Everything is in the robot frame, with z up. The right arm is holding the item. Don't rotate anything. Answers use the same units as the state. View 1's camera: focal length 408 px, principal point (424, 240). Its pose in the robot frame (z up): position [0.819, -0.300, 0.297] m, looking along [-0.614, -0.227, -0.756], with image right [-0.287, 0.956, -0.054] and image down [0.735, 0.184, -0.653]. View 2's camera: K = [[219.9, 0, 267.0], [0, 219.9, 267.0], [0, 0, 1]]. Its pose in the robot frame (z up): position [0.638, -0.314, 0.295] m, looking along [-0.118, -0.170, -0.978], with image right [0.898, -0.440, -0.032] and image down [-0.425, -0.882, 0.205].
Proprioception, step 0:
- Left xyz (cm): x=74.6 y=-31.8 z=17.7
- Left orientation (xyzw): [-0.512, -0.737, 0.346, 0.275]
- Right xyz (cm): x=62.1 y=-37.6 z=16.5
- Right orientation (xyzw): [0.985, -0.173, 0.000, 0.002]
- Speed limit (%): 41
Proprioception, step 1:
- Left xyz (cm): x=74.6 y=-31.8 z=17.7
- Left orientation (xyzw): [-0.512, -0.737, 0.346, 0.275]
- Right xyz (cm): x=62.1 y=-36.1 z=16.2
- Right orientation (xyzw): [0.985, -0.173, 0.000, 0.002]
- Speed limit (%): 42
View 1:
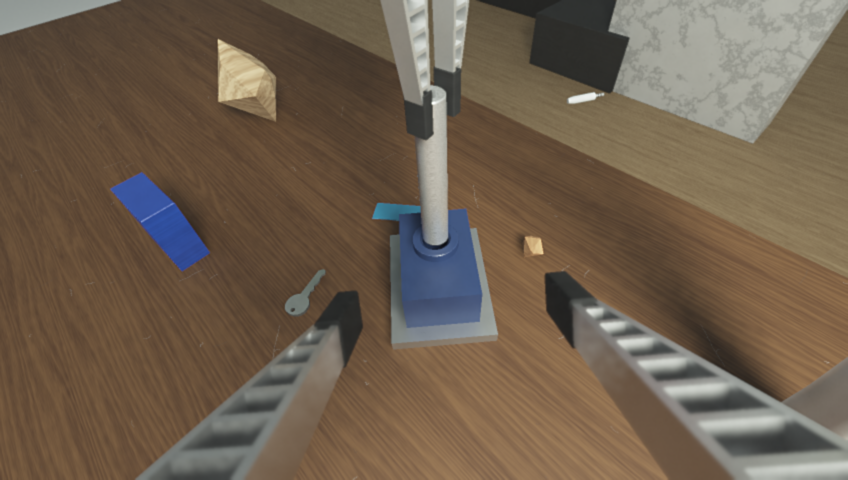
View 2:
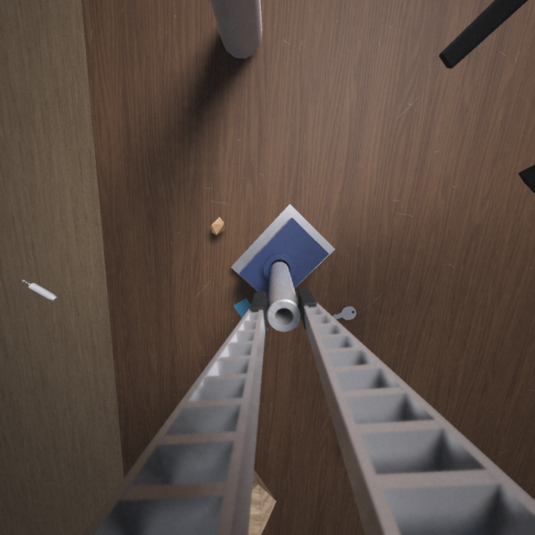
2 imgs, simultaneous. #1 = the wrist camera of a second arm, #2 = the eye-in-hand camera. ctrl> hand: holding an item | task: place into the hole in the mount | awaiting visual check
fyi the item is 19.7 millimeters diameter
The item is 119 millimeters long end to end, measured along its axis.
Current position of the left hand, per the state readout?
x=74.6 y=-31.8 z=17.7
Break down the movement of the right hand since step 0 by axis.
x=0.0 y=1.5 z=-0.3
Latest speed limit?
42%
